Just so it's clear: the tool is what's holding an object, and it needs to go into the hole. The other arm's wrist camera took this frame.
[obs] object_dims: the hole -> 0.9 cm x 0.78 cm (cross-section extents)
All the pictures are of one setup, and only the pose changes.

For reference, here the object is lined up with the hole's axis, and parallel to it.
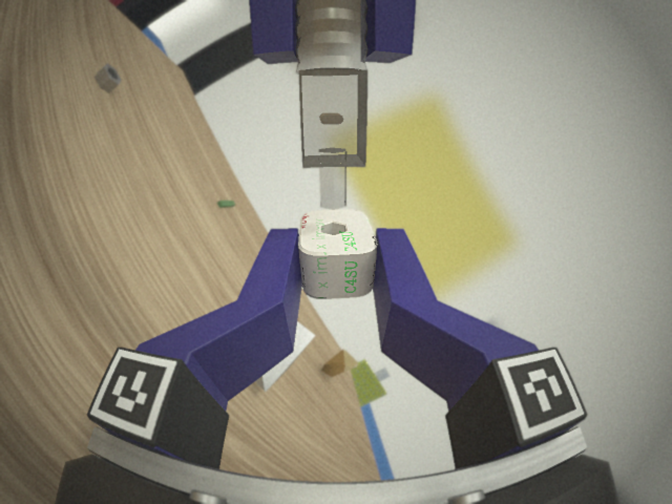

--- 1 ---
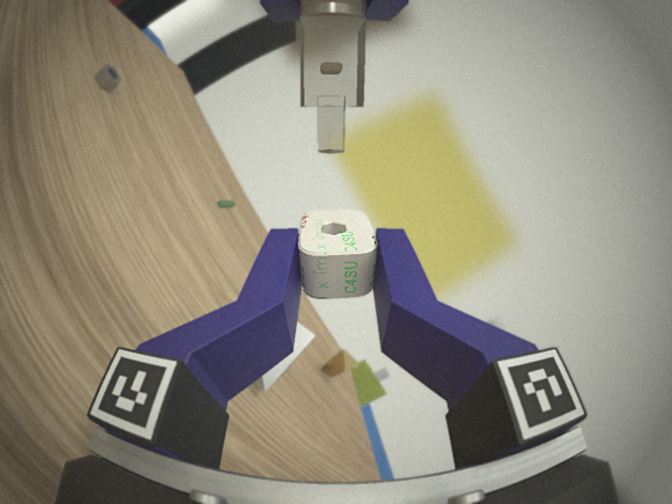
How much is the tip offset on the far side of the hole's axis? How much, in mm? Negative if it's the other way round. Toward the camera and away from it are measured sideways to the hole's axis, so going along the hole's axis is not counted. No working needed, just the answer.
+4.6
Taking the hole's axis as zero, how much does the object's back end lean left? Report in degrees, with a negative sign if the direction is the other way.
-1
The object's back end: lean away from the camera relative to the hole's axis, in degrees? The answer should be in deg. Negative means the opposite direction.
+1
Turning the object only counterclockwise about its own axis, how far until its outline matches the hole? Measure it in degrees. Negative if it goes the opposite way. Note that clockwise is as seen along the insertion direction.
+2

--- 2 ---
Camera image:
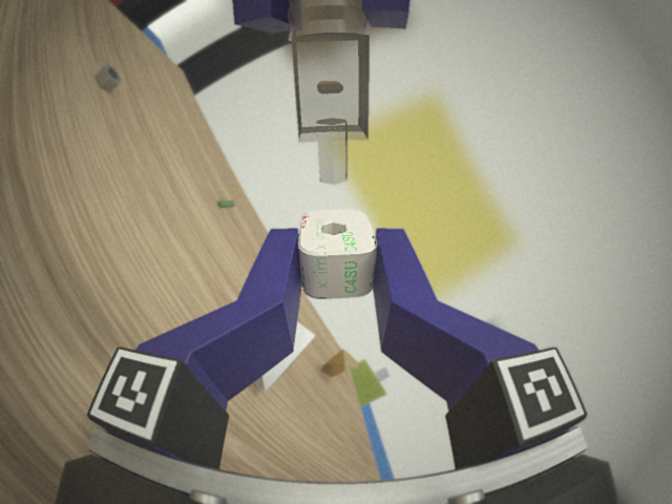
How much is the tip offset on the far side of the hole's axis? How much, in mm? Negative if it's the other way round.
-1.8
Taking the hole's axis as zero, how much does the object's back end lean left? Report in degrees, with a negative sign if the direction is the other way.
+1
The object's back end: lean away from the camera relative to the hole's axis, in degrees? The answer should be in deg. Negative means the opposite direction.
-7
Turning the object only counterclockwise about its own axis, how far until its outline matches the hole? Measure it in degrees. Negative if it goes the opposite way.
0

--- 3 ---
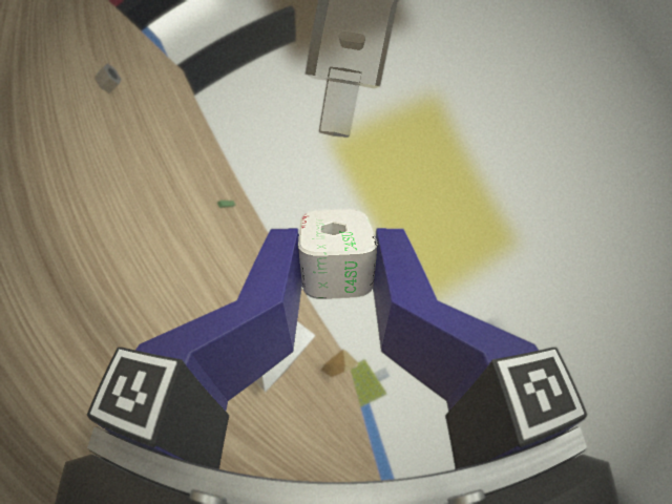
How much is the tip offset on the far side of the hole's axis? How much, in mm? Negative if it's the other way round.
-6.5
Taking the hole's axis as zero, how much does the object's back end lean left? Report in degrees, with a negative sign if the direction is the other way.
-10
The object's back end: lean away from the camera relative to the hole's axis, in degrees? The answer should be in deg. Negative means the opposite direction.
-1
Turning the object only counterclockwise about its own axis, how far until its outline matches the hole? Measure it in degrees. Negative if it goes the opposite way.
+7

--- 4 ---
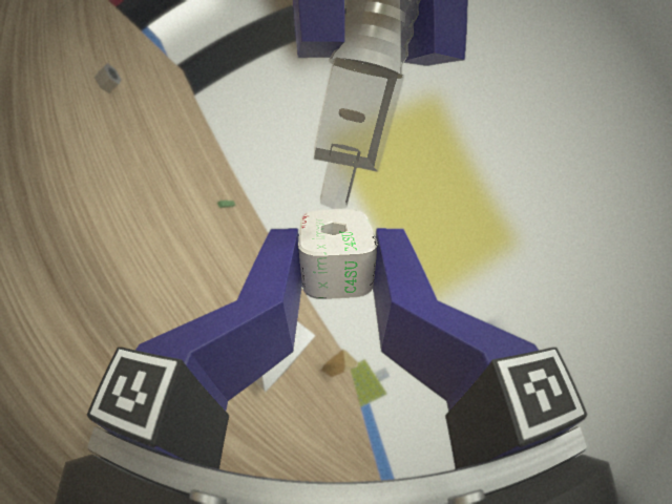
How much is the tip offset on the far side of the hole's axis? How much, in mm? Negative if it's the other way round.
-3.2
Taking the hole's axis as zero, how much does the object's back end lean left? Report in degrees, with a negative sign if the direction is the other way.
-13
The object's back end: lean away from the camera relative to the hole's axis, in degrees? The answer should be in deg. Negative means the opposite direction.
0
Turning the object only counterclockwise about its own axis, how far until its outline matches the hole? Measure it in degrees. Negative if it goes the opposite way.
+1

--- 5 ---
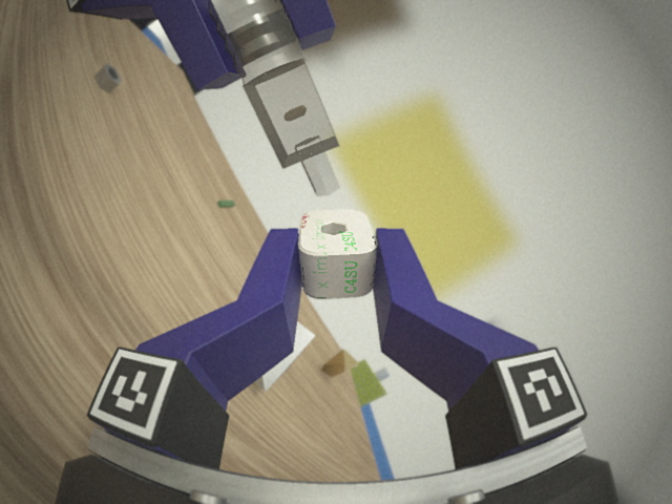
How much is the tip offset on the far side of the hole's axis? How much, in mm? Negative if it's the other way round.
+3.7
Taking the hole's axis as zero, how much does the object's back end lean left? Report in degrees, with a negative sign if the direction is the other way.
+20
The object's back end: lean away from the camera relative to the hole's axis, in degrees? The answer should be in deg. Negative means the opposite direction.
-3
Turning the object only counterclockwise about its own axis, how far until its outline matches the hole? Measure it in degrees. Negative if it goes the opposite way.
0

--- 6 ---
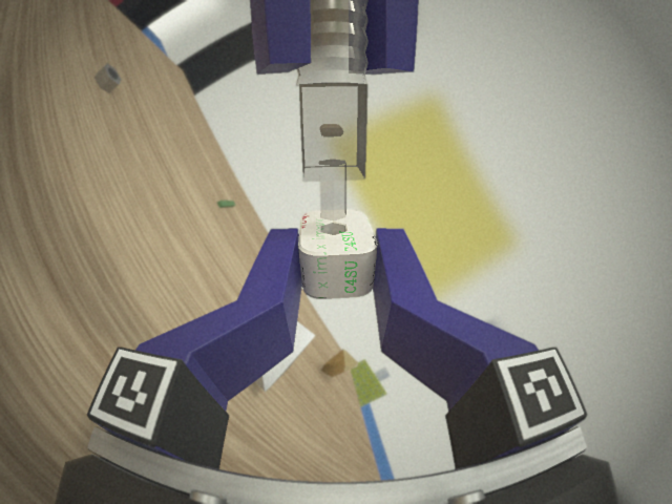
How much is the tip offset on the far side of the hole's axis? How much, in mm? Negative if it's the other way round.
0.0
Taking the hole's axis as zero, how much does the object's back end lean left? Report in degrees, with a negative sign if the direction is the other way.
0
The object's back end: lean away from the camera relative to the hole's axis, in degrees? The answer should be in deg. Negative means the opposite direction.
0
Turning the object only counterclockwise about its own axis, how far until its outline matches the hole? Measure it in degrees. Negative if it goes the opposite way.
0

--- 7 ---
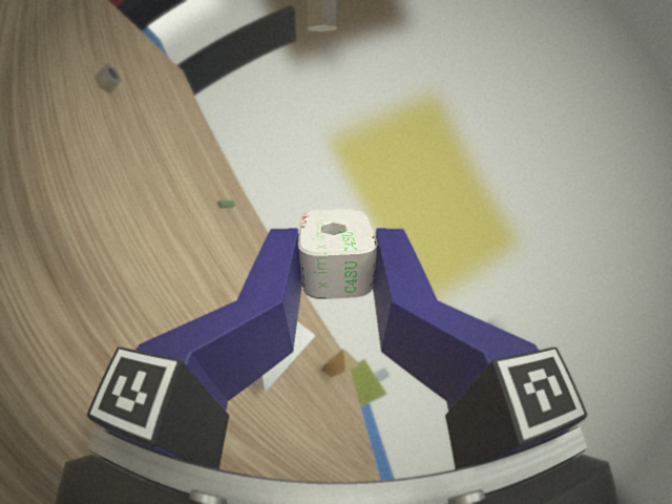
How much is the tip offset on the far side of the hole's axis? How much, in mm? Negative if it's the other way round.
+0.5
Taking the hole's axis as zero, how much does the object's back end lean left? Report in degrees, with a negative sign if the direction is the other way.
0
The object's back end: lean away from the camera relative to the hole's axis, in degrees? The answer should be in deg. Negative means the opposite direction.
-1
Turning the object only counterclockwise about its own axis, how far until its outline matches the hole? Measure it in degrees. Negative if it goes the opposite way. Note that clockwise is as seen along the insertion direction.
+1
